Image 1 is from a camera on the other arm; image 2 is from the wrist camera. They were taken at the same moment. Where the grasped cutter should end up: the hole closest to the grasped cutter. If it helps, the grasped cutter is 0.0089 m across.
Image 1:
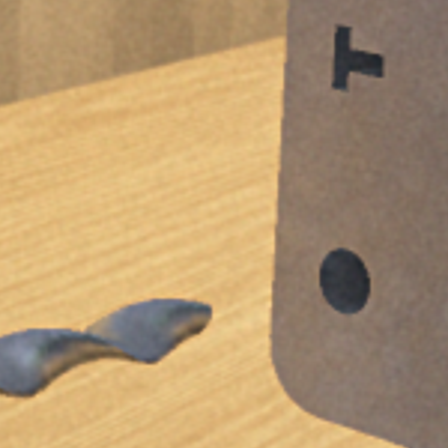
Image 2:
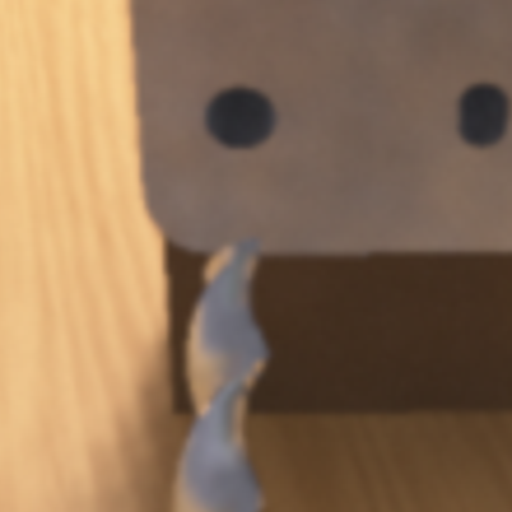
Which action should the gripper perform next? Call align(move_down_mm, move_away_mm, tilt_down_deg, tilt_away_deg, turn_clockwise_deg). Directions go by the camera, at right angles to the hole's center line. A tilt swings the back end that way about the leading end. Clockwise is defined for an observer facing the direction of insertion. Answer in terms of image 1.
align(-0.1, 0.3, 0, 0, 0)
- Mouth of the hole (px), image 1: (344,281)
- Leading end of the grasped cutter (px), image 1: (193,321)
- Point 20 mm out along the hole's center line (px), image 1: (254,304)
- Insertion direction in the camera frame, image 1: [0.62, -0.16, 0.76]
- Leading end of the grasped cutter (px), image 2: (233,260)
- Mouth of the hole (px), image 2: (240,118)
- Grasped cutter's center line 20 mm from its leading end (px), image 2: (227,370)
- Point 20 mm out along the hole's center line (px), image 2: (235,199)
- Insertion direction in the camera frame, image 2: [0.01, -0.43, 0.90]
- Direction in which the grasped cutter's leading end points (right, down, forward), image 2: [0.01, -0.43, 0.90]
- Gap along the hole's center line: 33 mm
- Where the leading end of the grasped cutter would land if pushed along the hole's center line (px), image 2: (242,118)
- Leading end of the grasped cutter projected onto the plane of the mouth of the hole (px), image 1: (346,282)

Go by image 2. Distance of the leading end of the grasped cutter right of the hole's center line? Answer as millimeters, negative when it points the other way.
0
